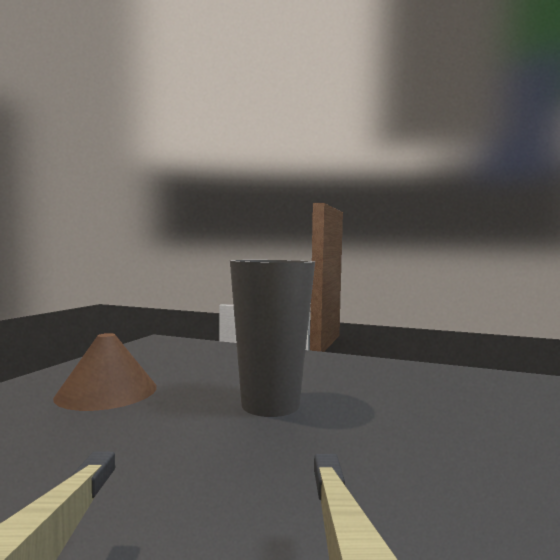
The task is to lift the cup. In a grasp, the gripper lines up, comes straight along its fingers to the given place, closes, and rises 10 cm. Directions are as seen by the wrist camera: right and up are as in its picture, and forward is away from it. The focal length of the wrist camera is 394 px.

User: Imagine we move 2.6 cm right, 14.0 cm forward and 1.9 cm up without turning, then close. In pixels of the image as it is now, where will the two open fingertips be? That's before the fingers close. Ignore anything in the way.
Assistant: [228, 350] and [332, 352]

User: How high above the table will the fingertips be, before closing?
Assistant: 4.0 cm

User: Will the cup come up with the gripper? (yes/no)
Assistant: yes

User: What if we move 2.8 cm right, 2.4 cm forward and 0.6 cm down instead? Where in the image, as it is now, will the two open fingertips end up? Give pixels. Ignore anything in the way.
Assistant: [199, 449] and [370, 451]
